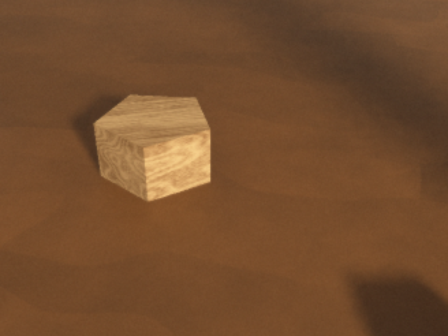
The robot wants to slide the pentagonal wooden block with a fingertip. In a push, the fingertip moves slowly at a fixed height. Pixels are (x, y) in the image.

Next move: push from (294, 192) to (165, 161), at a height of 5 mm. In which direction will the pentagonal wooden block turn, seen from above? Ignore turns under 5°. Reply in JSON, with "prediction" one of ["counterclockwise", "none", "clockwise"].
{"prediction": "none"}
